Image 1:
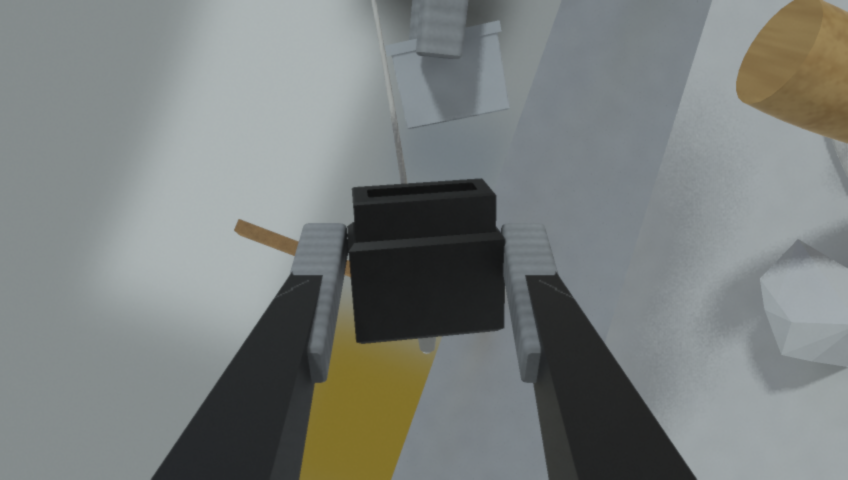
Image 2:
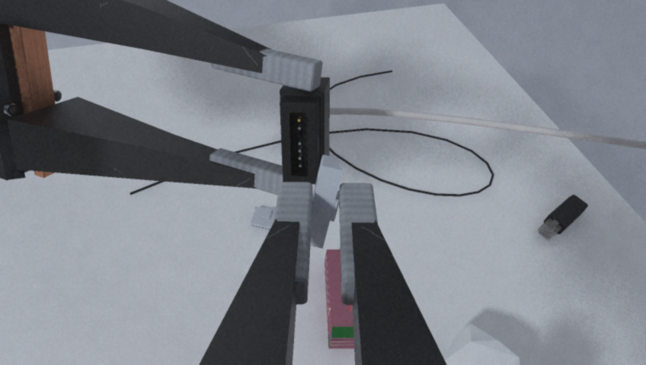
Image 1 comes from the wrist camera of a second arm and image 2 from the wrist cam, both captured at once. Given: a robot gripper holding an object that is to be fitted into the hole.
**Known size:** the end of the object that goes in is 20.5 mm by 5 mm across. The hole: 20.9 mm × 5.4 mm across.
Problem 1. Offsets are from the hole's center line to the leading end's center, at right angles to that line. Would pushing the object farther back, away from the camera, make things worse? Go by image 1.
Yes

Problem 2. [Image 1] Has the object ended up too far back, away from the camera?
Yes

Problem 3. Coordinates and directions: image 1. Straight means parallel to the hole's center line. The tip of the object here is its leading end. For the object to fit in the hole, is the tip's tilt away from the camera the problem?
No

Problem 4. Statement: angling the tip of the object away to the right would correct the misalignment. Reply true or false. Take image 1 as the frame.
false

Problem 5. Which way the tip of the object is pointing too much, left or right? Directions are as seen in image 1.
It points too much to the right.

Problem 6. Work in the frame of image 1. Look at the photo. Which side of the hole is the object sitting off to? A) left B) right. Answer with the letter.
B

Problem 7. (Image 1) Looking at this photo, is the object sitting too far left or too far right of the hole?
It's sitting too far right.

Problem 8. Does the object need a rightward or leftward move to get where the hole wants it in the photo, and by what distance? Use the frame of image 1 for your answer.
Leftward, 7.5 mm
